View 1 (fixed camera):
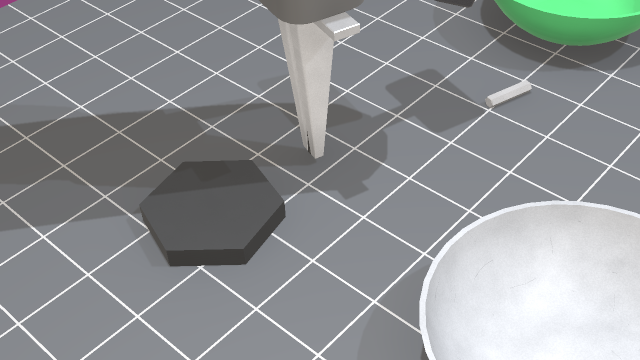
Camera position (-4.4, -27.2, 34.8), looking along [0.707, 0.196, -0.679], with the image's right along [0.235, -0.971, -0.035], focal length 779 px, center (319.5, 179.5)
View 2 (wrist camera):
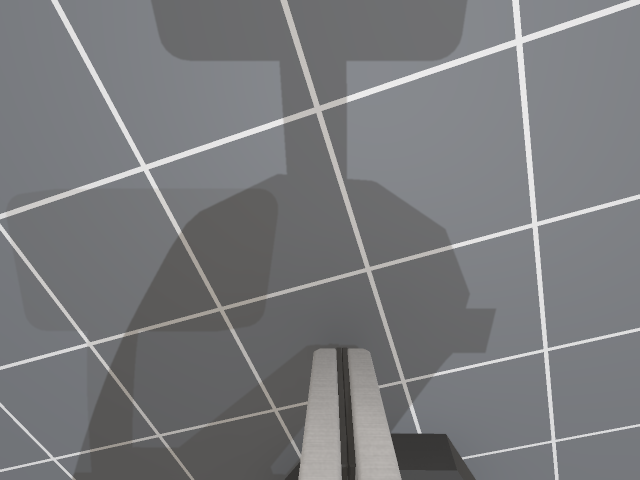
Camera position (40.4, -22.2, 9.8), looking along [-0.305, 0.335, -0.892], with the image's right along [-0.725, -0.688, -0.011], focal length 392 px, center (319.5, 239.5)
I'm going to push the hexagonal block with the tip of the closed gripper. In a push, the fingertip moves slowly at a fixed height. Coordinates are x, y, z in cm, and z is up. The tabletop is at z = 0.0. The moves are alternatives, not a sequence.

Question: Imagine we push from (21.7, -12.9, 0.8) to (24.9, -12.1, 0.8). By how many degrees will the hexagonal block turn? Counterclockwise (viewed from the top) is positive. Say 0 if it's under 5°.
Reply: 0

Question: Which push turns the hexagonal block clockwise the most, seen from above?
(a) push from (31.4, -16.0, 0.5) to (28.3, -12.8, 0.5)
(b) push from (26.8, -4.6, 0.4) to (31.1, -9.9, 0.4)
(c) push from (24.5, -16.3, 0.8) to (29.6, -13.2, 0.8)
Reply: (b)

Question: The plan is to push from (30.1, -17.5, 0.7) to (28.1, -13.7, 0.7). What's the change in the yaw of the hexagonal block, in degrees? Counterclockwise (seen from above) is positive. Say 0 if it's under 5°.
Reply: 0

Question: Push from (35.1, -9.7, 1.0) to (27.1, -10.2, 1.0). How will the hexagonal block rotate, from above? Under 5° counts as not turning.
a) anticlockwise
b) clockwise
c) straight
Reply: a

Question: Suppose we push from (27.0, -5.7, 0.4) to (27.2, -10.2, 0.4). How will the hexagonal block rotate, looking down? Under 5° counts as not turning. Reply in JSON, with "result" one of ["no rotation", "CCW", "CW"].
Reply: {"result": "no rotation"}

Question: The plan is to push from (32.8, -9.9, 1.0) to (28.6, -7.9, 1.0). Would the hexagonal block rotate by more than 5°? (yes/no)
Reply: yes

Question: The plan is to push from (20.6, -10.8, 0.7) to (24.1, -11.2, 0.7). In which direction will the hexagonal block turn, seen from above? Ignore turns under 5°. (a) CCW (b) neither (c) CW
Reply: b

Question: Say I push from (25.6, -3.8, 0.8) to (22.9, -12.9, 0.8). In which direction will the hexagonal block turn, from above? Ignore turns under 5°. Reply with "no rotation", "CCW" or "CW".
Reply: CCW

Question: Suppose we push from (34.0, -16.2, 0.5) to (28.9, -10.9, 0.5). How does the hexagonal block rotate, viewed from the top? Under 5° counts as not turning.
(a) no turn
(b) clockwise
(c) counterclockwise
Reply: c

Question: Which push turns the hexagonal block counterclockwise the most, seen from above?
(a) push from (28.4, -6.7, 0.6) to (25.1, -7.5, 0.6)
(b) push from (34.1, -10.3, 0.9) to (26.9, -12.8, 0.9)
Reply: (a)
